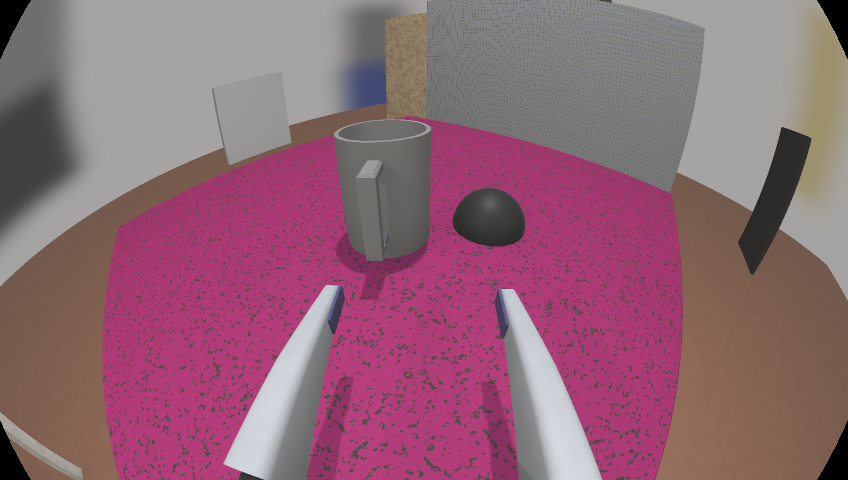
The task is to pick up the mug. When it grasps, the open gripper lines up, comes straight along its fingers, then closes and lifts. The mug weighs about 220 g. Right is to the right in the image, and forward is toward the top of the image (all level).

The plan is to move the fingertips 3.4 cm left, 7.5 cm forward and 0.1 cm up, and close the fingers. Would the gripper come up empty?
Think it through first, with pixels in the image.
Open fingertips: (320, 208) and (421, 208)
Their height above the table: 5.8 cm
Way in: clear.
The fingers overlap it by 0.8 cm from their tips.
Width at the pads: 1.1 cm
Once gripped, the pads press on it head-on.
Weight: about 220 g
Center of mass: (384, 194)
The pads can hold that.
Answer: No
